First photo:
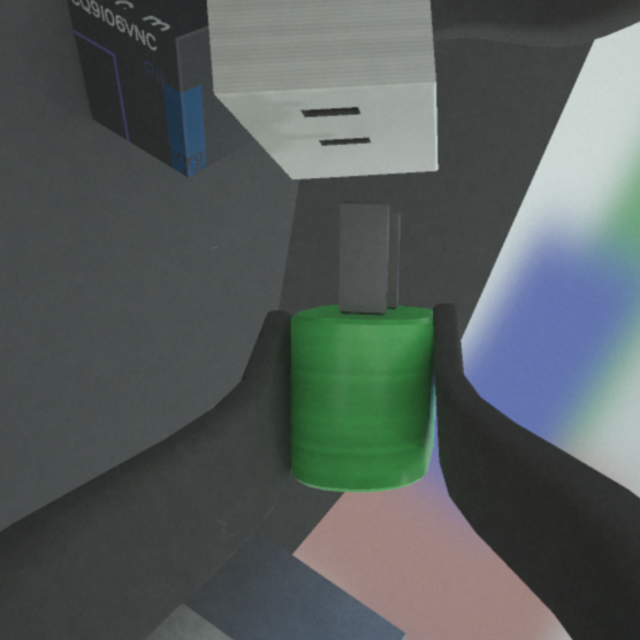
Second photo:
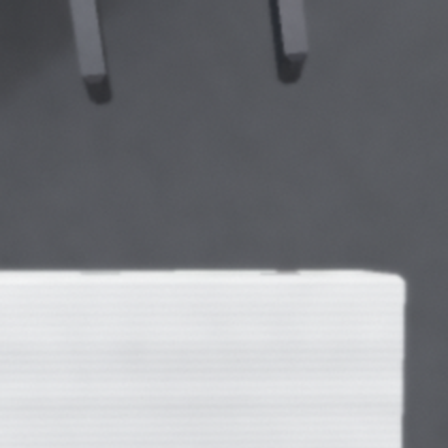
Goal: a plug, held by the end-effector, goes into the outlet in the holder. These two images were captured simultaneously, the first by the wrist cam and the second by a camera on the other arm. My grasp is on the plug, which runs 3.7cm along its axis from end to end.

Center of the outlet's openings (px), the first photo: (338, 127)
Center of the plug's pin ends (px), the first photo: (372, 206)
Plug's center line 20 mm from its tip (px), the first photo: (370, 344)
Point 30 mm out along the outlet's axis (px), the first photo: (354, 334)
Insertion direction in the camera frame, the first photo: [-0.07, -1.00, -0.01]
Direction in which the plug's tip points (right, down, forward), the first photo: [0.04, -0.99, -0.12]
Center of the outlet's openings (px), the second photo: (190, 273)
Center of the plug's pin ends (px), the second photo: (196, 83)
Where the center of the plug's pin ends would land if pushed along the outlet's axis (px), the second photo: (202, 274)
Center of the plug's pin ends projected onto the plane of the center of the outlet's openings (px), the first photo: (366, 123)

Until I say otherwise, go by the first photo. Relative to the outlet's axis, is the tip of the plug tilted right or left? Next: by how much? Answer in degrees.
Right, 5°

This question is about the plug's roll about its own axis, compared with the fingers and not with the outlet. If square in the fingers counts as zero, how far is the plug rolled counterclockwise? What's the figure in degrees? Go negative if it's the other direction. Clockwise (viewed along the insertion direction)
3

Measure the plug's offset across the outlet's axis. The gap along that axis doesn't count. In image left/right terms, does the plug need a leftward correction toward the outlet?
Yes

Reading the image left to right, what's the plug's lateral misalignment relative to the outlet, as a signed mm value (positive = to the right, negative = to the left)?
+4 mm

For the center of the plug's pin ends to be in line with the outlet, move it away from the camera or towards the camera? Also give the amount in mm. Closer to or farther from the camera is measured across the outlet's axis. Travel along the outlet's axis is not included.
Away, 1 mm

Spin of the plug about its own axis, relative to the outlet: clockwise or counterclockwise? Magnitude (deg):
Counterclockwise, 3°

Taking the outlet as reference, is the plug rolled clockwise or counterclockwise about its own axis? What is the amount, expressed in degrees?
Counterclockwise, 3°

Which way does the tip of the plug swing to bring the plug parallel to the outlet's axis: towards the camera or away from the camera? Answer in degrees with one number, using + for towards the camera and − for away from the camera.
-7

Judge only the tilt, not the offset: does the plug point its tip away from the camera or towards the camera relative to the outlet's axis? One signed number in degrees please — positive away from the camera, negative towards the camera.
-7

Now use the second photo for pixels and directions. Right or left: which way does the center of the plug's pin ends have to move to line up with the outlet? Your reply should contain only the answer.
Left

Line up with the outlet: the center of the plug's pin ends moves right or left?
Left
